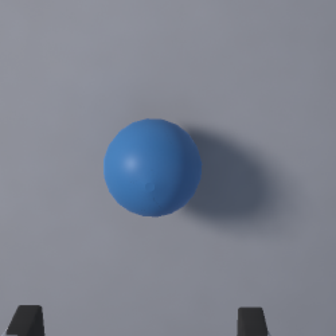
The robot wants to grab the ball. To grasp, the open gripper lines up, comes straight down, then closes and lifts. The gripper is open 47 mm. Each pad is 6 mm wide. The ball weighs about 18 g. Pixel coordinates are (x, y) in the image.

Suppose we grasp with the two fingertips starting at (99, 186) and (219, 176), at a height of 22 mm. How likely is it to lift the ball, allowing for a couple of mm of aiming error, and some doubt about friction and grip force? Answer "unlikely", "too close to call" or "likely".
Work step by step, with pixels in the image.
Way in: clear.
The fingers overlap it by 16 mm from their tips.
Width at the pads: 36 mm
Once gripped, the pads press on it about 15° from head-on.
Weight: about 18 g
Center of mass: (152, 167), 5 mm horizontally from the middle of where it's gripped
The pads can hold that.
Answer: likely
